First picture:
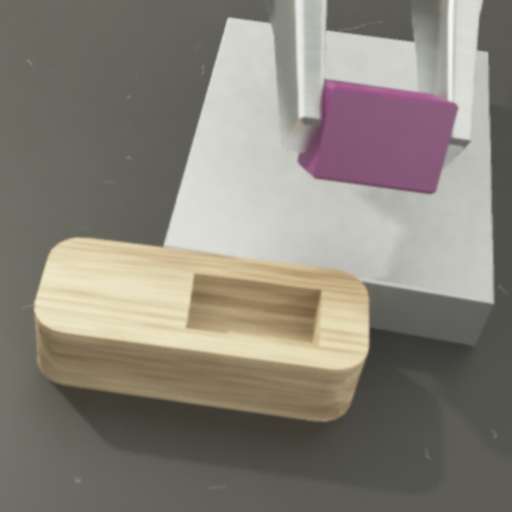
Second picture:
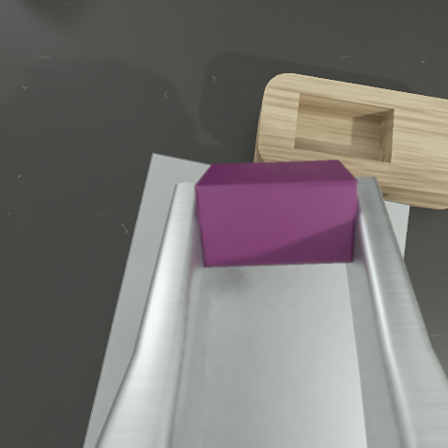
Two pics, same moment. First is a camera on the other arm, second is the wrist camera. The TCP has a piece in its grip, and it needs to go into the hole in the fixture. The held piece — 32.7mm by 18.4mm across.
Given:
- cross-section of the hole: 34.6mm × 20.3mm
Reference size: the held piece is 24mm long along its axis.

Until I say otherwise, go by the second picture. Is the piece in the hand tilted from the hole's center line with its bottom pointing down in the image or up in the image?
Up
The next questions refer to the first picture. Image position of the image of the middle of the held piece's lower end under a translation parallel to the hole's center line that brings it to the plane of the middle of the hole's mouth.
[347, 237]
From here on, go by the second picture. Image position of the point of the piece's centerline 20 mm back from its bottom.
[276, 221]
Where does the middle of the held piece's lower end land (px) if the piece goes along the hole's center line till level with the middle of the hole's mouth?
[267, 208]
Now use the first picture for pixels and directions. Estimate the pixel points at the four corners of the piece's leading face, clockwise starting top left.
[299, 165], [409, 180], [430, 194], [314, 178]
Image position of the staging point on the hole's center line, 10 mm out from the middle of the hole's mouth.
[259, 282]
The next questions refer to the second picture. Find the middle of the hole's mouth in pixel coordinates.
[345, 128]
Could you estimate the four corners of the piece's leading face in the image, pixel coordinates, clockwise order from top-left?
[215, 166], [334, 162], [332, 222], [221, 226]
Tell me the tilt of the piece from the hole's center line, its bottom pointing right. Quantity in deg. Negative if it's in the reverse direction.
+6
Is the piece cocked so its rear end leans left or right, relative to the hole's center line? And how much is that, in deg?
Left, 6 degrees
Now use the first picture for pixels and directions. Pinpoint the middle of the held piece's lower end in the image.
[363, 179]
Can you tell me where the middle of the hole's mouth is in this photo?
[254, 308]
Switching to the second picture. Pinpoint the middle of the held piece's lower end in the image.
[275, 195]
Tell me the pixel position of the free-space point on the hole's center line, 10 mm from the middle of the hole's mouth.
[355, 115]
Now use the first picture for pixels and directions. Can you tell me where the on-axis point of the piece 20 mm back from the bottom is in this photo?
[382, 103]
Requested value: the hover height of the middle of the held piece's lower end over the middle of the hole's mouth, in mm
21.2 mm
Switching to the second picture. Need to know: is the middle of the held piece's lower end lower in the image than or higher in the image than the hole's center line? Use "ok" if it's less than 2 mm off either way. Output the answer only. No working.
Lower
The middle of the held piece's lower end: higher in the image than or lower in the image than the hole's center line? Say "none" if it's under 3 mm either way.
Lower
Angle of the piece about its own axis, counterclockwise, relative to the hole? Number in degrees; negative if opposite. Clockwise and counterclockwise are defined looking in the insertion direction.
+10
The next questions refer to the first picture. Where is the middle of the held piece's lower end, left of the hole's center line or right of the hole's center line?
Right
